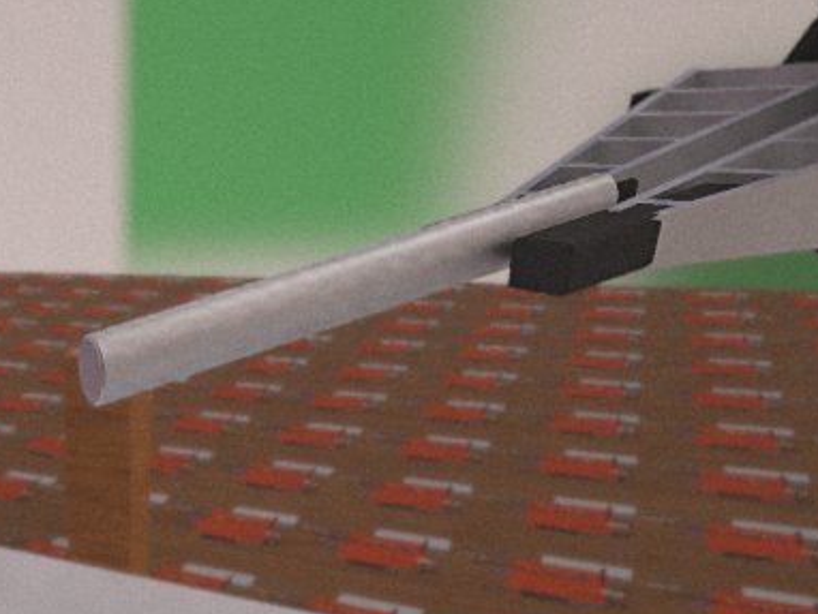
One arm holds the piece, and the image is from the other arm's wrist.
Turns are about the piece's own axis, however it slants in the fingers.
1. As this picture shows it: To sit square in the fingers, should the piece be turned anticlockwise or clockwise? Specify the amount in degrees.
18 degrees anticlockwise

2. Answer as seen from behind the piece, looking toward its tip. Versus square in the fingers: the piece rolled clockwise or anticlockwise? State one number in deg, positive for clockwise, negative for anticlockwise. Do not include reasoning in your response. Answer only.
-18

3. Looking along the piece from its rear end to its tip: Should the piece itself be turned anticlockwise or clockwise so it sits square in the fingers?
Clockwise
